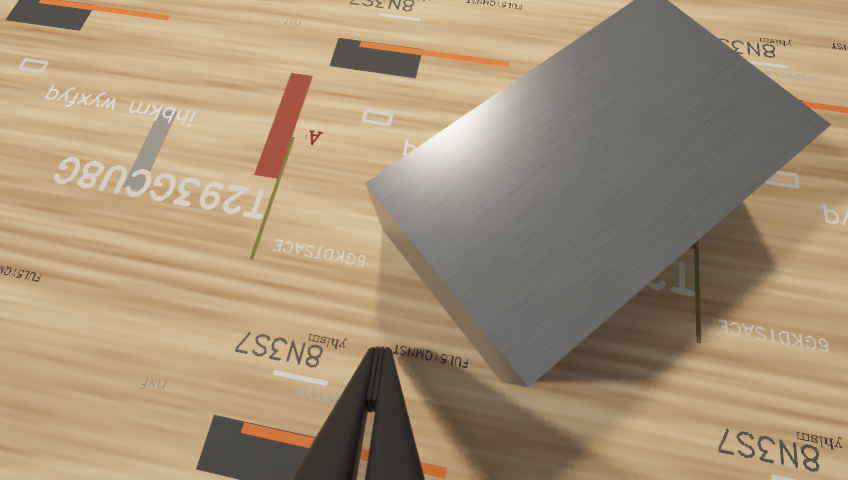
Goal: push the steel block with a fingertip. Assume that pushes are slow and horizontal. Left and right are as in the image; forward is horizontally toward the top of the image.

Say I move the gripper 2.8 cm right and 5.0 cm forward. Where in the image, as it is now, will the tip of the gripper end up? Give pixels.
(467, 200)

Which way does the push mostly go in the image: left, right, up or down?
up

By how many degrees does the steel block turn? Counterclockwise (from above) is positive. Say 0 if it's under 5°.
-15
